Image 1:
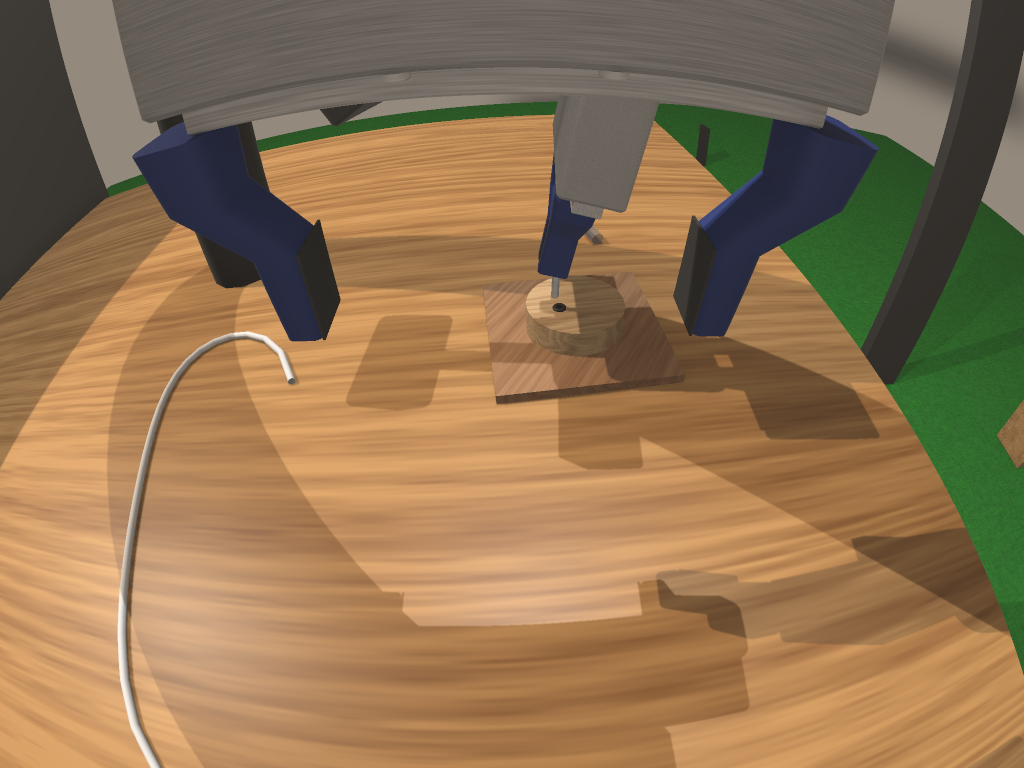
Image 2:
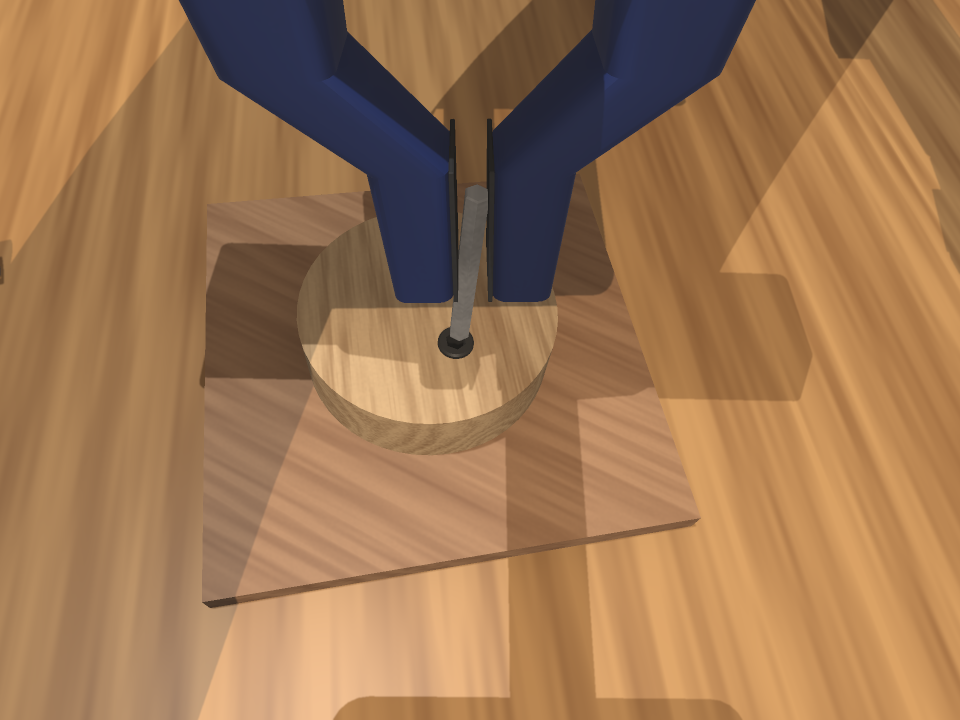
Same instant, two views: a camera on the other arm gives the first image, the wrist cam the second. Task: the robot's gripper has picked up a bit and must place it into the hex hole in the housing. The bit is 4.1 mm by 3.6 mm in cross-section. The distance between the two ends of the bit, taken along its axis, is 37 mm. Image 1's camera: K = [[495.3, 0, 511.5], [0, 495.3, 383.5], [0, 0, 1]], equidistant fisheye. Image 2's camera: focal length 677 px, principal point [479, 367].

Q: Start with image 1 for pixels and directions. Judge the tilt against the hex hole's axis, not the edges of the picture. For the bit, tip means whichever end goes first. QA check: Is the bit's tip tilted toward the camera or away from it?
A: The tip is tilted 2° away from the camera.
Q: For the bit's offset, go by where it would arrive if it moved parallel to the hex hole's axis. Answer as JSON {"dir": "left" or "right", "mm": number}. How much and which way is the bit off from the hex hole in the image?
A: {"dir": "left", "mm": 2.6}
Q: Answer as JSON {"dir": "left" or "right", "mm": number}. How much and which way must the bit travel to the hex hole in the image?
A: {"dir": "right", "mm": 2.6}
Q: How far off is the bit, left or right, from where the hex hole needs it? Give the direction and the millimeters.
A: 2.6 mm left
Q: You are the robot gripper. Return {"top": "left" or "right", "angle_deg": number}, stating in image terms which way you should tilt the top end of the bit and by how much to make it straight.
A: {"top": "left", "angle_deg": 2}
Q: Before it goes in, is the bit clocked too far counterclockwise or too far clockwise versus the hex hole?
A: clockwise
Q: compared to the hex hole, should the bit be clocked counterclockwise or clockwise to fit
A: counterclockwise
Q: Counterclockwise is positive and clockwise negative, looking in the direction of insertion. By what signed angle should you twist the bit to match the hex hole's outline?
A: +10°
